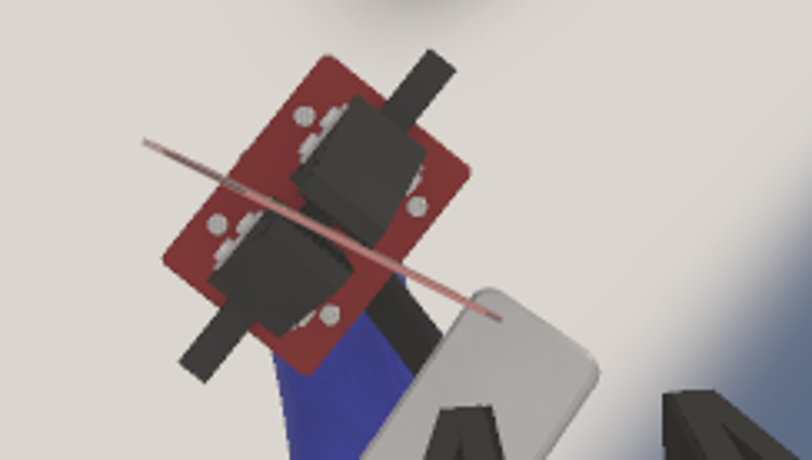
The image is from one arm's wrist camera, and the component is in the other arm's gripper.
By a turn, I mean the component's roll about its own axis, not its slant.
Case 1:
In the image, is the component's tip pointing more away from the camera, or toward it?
Toward
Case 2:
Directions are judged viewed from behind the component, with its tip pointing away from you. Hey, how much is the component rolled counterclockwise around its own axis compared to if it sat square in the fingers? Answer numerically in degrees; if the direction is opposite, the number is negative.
-12
